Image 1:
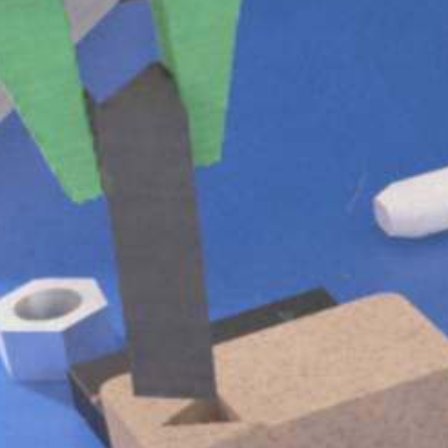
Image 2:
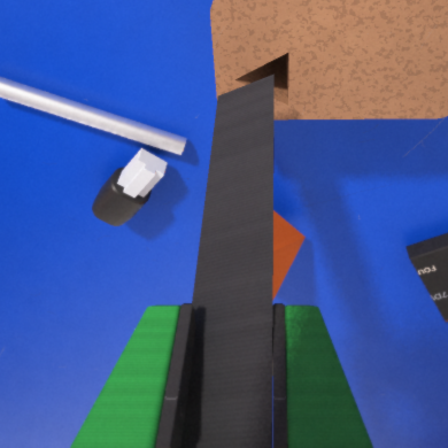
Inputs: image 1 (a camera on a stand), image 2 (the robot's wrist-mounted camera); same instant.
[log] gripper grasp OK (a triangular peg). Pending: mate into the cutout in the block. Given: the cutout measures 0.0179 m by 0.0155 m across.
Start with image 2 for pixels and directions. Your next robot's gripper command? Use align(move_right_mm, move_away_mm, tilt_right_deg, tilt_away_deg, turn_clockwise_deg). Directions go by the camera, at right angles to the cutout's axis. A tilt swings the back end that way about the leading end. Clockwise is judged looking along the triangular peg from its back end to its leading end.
align(4.1, 0.0, 0, -16, -1)
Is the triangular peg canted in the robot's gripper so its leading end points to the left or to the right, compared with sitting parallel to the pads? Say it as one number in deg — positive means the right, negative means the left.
0
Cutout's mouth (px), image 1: (205,411)
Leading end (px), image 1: (179,381)
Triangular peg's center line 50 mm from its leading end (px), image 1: (157,192)
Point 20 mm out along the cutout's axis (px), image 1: (188,326)
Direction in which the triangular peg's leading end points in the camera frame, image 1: [-0.03, 0.67, 0.74]
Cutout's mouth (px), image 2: (270,79)
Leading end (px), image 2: (255,96)
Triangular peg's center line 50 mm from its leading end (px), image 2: (245,304)
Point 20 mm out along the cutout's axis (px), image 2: (270,123)
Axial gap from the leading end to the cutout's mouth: 8.4 mm
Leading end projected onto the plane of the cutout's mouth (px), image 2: (256,79)
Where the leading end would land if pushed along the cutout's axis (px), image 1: (186,417)
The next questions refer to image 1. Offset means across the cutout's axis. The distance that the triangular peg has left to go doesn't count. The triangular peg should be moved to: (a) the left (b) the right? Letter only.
b
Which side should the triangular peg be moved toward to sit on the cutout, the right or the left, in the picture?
right
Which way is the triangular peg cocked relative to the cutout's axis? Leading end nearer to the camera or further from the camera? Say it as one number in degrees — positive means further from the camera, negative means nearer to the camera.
15
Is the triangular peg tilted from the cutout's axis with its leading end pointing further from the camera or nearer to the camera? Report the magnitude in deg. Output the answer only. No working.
Further, 15°
